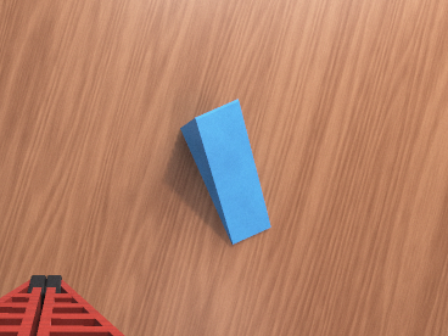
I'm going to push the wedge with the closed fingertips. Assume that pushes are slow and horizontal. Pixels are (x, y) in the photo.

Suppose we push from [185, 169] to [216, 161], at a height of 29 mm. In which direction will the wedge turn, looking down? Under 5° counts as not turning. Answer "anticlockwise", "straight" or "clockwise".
straight
